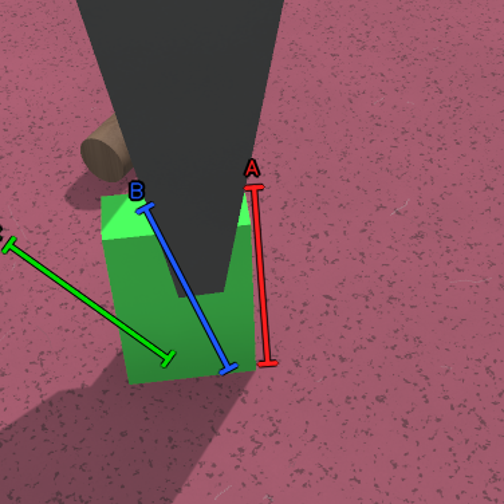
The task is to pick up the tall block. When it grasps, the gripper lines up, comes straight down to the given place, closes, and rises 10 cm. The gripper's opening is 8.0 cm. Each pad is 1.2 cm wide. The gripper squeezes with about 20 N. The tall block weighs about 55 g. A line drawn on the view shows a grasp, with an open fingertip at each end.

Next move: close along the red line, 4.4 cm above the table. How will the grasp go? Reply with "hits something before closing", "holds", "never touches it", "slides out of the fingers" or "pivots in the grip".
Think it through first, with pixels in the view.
Open fingertips: (254, 187) and (267, 363)
Way in: clear.
The fingers overlap it by 2.5 cm from their tips.
Width at the pads: 1.9 cm
Once gripped, the pads press on it head-on.
Weight: about 55 g
Center of mass: (183, 288), 2.2 cm horizontally from the middle of where it's gripped
The pads can hold that.
Answer: holds
